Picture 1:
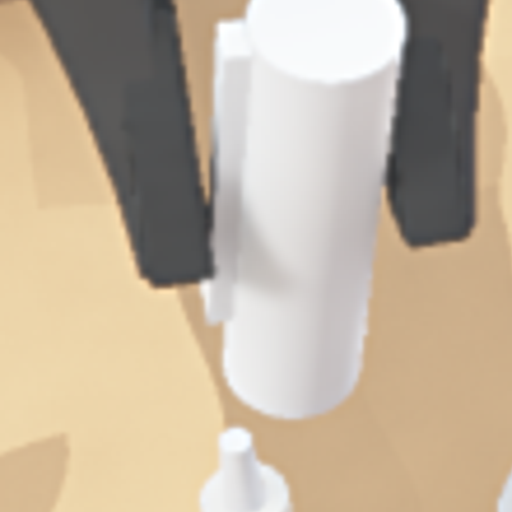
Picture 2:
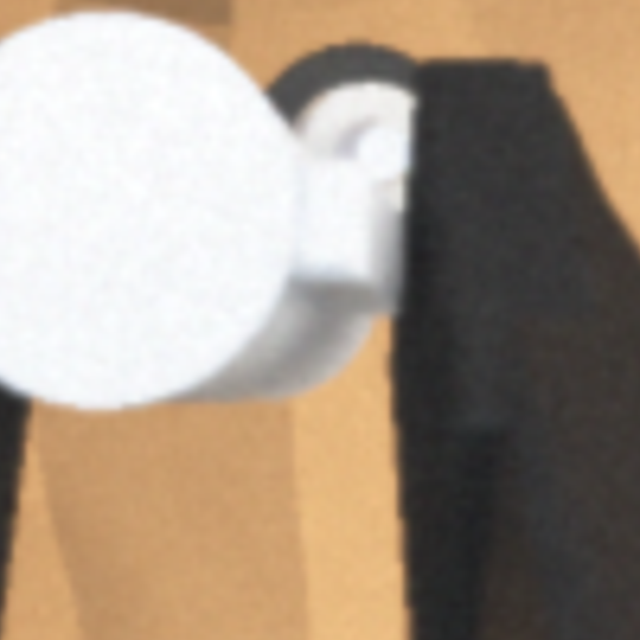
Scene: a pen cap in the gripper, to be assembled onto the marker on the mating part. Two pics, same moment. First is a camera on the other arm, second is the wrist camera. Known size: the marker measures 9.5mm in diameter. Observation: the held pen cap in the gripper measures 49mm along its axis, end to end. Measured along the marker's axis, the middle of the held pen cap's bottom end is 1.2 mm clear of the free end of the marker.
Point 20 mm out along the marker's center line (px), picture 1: (212, 301)
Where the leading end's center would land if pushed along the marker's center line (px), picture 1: (292, 372)
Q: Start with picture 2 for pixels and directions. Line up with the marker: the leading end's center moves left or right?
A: Right
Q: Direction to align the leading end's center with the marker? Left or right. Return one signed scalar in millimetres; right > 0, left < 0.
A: 7
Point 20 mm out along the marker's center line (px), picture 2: (413, 150)
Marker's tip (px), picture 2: (382, 153)
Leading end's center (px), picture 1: (291, 364)
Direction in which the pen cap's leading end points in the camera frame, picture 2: [0.12, 0.06, 0.99]
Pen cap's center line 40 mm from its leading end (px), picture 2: (144, 229)
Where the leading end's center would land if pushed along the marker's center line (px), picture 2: (262, 281)
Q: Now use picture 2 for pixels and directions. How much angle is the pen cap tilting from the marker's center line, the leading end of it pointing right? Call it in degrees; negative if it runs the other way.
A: 8
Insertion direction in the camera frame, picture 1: [0.05, 0.73, 0.68]
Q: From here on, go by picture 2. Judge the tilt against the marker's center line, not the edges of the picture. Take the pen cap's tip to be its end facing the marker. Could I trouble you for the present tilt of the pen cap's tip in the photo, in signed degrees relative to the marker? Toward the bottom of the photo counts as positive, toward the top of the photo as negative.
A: +6°
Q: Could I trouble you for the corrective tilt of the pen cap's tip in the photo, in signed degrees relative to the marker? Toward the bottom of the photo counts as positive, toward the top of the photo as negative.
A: -6°
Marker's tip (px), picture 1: (235, 440)
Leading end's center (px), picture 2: (263, 282)
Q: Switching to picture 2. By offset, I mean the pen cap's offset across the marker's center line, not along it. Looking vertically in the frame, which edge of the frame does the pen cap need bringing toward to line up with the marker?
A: The top edge
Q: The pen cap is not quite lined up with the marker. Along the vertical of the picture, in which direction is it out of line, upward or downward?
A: Downward
